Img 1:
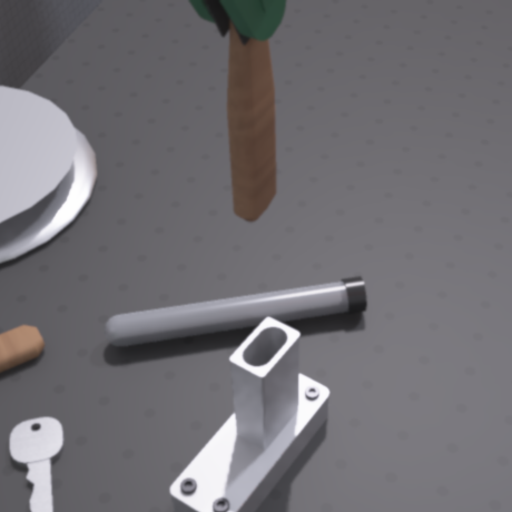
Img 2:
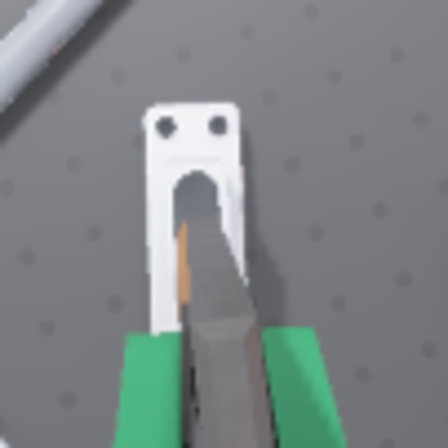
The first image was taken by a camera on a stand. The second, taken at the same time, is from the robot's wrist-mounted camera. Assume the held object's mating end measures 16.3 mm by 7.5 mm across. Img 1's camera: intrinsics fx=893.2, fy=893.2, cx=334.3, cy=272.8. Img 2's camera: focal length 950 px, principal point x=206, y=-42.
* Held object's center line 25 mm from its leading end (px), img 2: x=208, y=298
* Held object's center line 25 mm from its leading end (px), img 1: x=252, y=139
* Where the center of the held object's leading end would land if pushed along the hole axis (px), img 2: x=198, y=226
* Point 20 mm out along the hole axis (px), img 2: x=198, y=225
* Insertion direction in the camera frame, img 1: [-0.03, 0.70, 0.72]

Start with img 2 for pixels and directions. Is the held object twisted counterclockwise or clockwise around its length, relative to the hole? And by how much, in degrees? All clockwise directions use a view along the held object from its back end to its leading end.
Counterclockwise, 5 degrees

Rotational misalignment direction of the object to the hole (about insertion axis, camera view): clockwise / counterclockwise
counterclockwise

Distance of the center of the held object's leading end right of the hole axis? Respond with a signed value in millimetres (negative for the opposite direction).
0.2

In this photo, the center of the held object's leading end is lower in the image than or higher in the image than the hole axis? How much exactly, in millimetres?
Lower, 2.2 mm

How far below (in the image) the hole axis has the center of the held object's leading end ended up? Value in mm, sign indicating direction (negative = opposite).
2.2
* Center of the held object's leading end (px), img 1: x=255, y=211
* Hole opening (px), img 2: x=197, y=215
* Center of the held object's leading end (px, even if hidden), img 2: x=204, y=269
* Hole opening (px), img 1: x=265, y=346
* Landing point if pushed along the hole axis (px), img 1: x=261, y=350
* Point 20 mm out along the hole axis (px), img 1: x=263, y=306

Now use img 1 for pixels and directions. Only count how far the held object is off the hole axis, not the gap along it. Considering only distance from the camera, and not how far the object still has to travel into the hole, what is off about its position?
It is too close to the camera

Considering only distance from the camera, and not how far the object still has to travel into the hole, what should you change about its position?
Move it farther from the camera
